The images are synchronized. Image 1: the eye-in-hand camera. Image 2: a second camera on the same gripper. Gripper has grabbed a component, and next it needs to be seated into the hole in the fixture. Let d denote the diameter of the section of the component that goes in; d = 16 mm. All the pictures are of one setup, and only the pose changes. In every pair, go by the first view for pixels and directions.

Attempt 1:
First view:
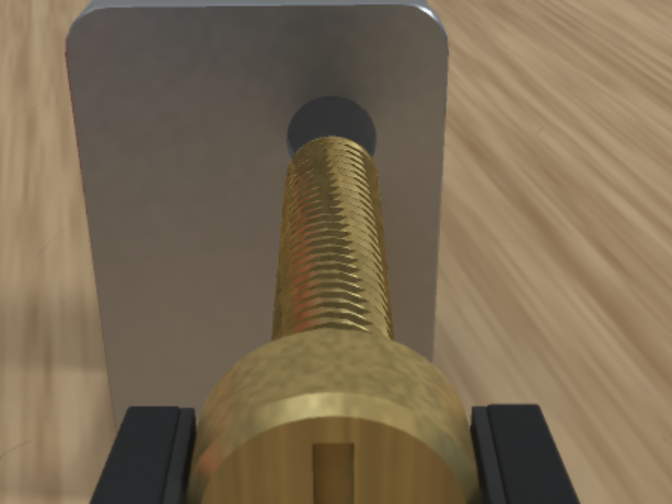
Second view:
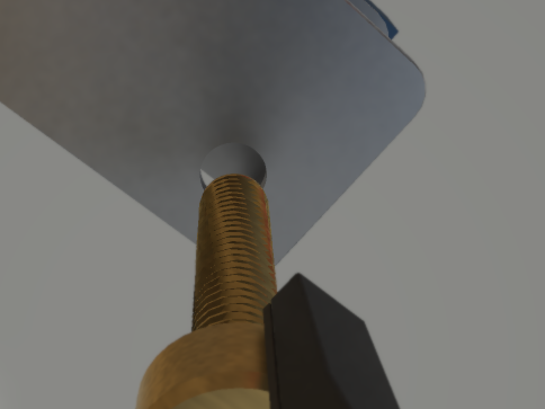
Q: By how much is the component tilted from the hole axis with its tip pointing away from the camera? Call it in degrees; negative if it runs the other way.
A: 0

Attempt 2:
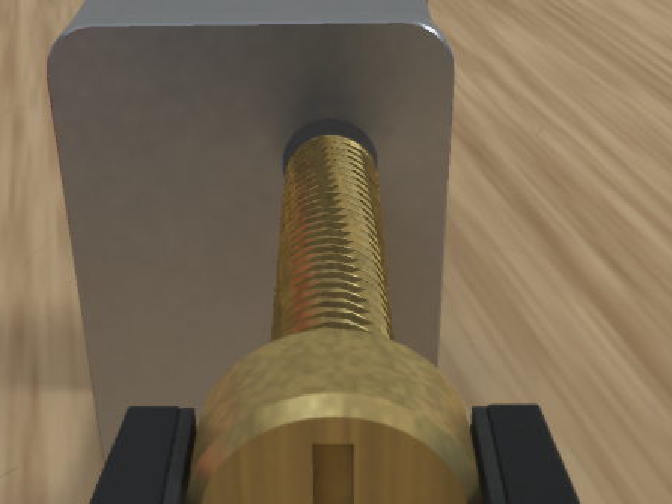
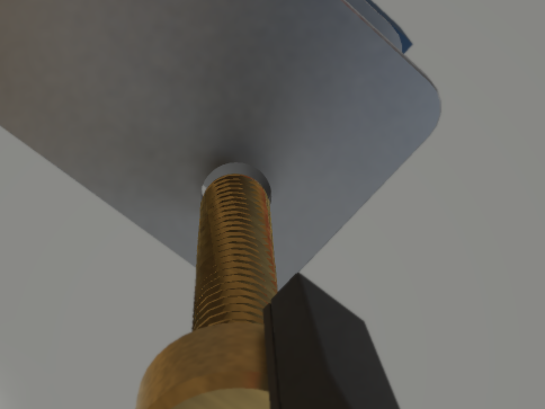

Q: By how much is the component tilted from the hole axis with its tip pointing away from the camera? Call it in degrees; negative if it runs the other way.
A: +1
